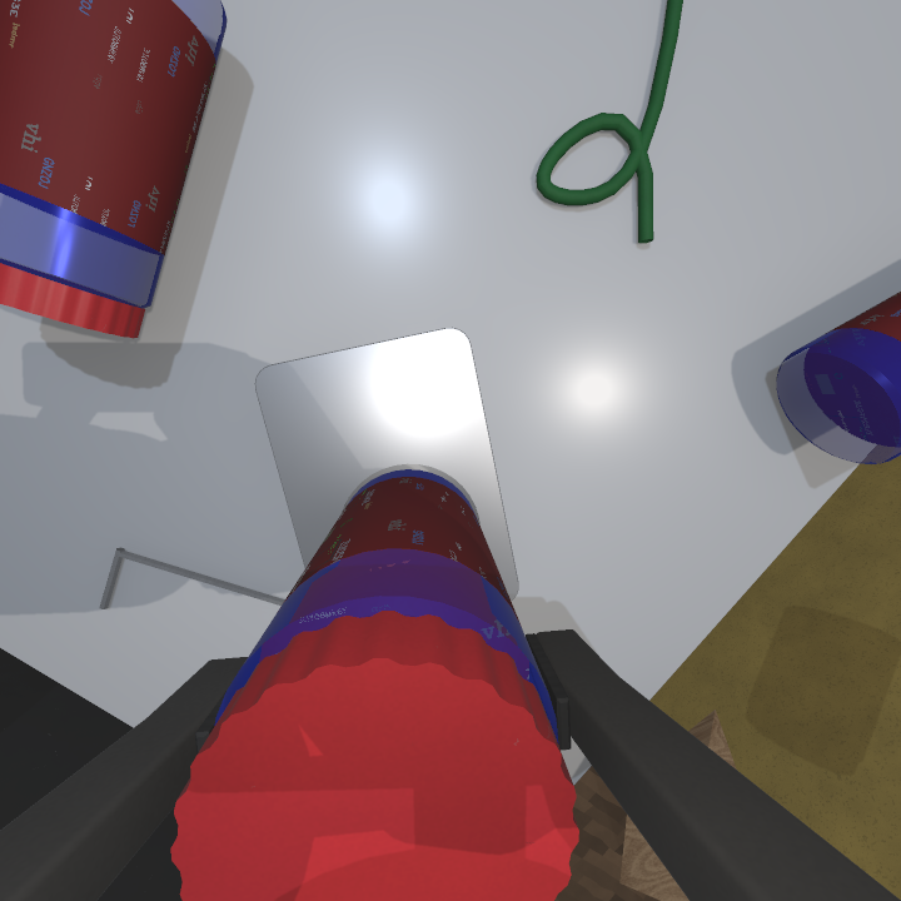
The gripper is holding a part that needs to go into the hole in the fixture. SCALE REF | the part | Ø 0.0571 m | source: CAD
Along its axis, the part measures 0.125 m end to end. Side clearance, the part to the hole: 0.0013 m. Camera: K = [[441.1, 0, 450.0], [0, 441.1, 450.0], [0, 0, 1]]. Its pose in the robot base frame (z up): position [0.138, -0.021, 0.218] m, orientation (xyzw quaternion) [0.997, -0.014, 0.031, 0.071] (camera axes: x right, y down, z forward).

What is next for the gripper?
It's lined up and straight, so guide it straight in.
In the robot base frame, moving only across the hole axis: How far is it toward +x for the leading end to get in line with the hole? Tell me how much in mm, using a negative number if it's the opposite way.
0.1
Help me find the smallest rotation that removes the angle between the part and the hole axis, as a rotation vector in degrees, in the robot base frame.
[0, 0, 0]
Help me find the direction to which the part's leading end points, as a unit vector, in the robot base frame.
[0.00, 0.00, -1.00]
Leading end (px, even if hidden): (409, 536)
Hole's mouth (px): (410, 533)
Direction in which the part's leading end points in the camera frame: [-0.06, -0.14, 0.99]
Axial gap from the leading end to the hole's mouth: 3.7 mm
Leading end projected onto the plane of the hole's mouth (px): (409, 533)
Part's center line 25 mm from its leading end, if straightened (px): (407, 559)
